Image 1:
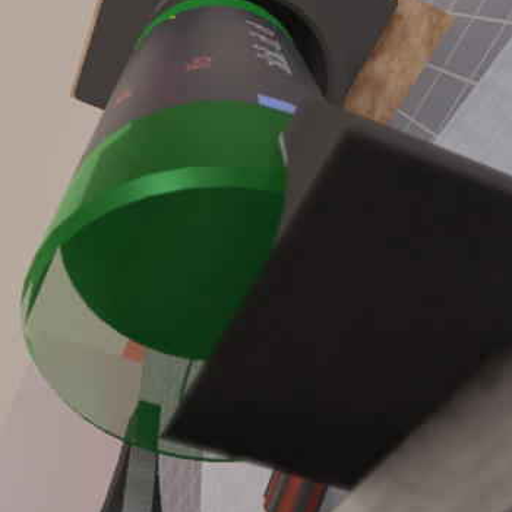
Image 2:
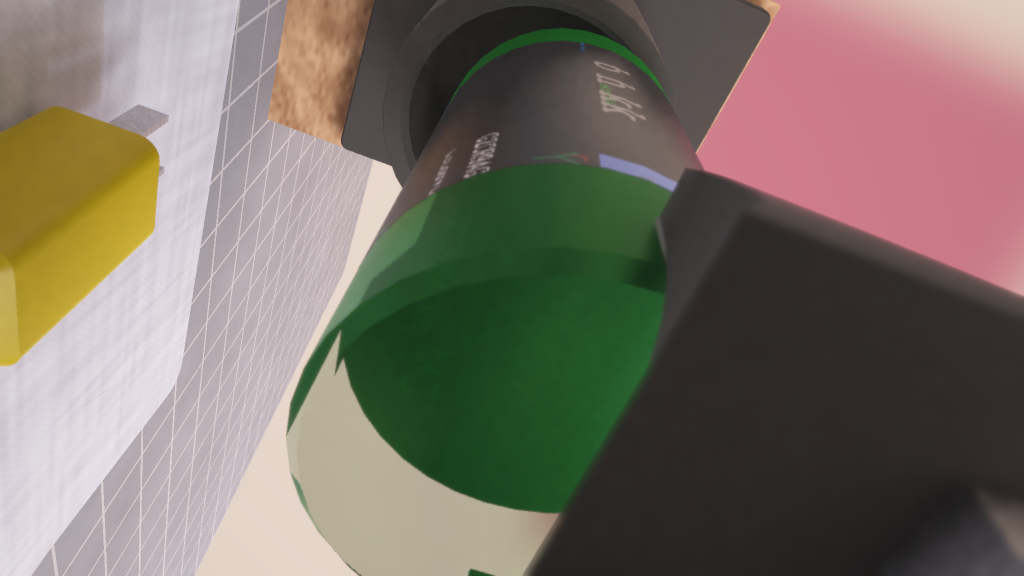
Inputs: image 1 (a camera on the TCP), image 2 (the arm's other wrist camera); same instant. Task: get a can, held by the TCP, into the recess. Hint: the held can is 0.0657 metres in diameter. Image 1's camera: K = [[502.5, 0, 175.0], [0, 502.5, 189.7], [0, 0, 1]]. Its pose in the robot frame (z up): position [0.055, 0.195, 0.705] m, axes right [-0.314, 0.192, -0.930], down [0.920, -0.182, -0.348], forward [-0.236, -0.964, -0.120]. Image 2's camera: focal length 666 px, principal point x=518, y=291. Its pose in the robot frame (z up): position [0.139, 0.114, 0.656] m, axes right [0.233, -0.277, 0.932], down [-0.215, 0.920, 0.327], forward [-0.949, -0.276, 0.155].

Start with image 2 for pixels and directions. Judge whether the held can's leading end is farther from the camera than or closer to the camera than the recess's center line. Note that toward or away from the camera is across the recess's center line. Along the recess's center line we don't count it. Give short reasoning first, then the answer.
Image 2: leading end at x=558, y=147, recess at x=527, y=136
Image 1: leading end at x=213, y=85, recess at x=236, y=90
Let g be the gap along the axis, d the offset away from image 2's camera, and s the offset to the right in image 2
s ≈ 9.0 mm
In image 2 it looks 2.0 mm out along the axis: 0.36 g + 0.93 d - 0.06 s = 2.0
In image 1 it looks -3.7 mm out along the axis: 0.29 g - 0.92 d - 0.25 s = -3.7
Solving: g = 1.6 mm, d = 2.1 mm
Final answer: farther
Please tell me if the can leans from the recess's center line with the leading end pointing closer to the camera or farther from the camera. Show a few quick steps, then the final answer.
If it were straight, the can would be seen about 22° from end-on
It's seen about 19° from end-on
Its tail end leans 22 - 19 = 3° closer to the camera, so its leading end points farther from the camera
Final answer: farther
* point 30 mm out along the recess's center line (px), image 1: x=240, y=116
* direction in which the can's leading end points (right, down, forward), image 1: [0.06, -0.51, 0.86]
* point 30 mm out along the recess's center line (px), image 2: x=522, y=180
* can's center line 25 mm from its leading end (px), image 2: x=557, y=179
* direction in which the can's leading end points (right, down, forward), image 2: [0.06, -0.51, 0.86]
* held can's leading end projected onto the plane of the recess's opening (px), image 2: x=558, y=145
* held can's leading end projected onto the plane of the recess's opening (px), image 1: x=213, y=83
